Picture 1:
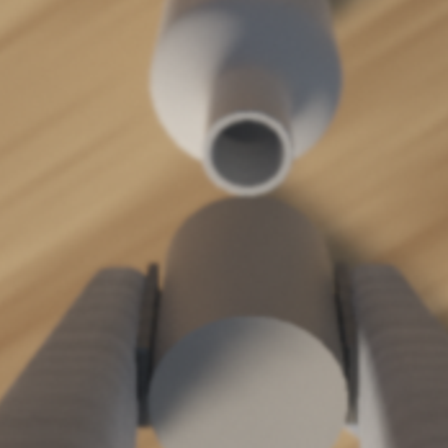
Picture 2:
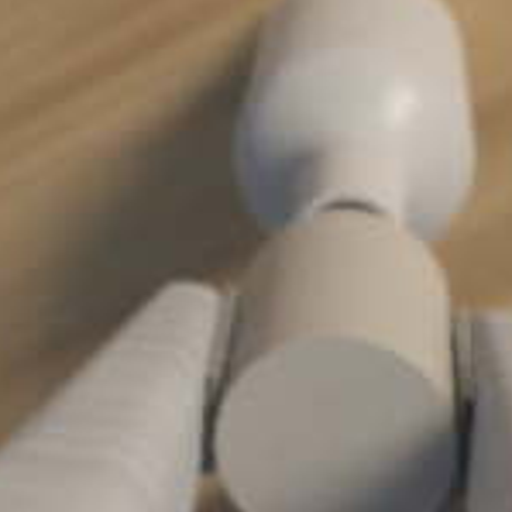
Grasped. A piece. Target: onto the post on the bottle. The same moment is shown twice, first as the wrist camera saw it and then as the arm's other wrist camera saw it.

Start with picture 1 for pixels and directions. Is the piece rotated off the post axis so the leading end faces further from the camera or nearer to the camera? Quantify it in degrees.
0 degrees
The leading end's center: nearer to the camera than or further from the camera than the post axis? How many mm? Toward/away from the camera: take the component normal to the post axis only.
4 mm further
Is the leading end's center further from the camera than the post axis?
yes
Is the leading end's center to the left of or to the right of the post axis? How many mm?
0 mm
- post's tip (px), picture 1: (247, 153)
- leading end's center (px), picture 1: (247, 268)
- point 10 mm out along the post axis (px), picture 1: (248, 192)
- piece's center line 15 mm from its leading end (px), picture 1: (247, 353)
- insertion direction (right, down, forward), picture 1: [-0.02, -0.26, 0.97]
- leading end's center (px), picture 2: (345, 303)
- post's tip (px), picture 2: (347, 243)
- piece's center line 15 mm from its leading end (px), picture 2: (339, 394)
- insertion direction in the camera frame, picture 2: [0.07, -0.21, 0.98]
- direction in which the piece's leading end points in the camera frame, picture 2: [0.07, -0.21, 0.98]
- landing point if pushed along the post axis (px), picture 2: (351, 208)
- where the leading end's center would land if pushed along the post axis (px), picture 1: (246, 181)
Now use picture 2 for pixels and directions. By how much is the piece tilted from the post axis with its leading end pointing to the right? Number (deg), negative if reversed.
0
